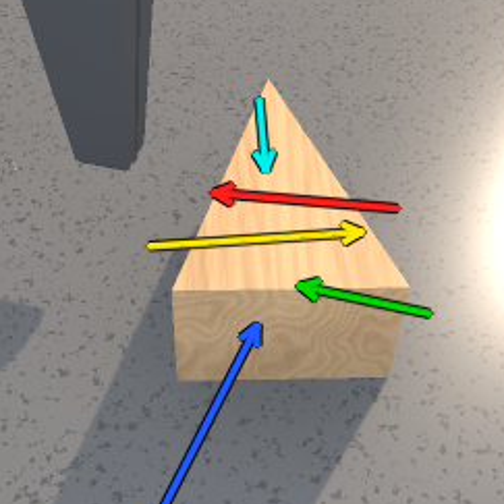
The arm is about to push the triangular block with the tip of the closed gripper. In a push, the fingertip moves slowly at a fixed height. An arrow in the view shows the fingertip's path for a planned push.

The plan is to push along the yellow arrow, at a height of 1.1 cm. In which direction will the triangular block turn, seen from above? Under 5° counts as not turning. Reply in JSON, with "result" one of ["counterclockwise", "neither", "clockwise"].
{"result": "clockwise"}
